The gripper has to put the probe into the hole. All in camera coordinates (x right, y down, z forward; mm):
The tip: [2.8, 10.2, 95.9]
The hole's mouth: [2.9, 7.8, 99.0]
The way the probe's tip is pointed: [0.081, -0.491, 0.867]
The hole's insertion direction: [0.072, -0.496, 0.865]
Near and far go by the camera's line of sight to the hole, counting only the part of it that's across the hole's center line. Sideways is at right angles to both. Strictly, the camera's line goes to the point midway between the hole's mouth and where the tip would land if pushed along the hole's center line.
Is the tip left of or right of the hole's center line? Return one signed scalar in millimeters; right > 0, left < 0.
0
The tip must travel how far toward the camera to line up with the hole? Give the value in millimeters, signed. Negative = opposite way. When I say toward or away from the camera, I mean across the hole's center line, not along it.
1
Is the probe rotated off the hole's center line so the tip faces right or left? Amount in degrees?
Right, 1°
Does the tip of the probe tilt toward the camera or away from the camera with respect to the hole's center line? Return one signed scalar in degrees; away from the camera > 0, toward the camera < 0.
0
